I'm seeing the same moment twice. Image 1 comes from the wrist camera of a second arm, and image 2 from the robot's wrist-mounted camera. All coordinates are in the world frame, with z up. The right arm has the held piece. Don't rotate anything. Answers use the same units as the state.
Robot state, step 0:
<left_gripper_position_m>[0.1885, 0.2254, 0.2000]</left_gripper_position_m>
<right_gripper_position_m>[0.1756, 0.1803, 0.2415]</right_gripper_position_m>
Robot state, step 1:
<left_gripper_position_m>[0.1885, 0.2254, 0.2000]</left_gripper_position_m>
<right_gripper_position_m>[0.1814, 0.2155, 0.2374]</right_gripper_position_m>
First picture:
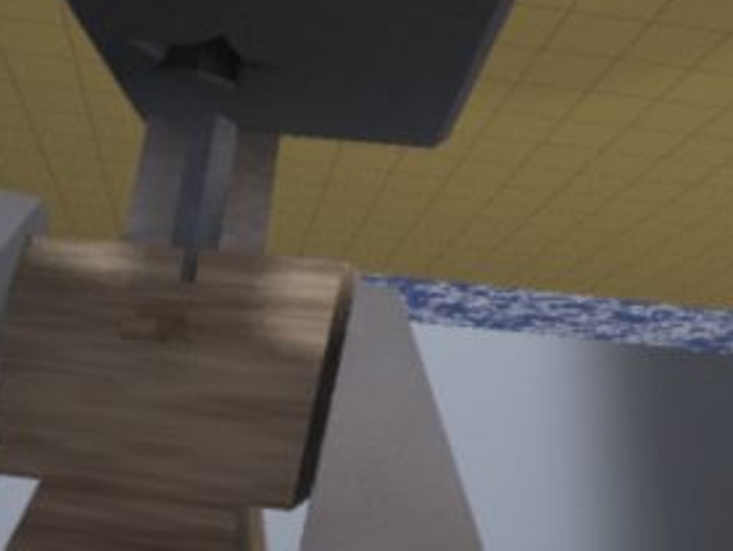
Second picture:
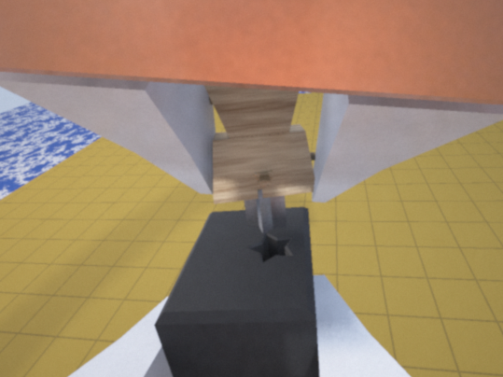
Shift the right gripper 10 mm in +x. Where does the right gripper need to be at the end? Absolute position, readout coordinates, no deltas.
[0.1914, 0.2155, 0.2374]
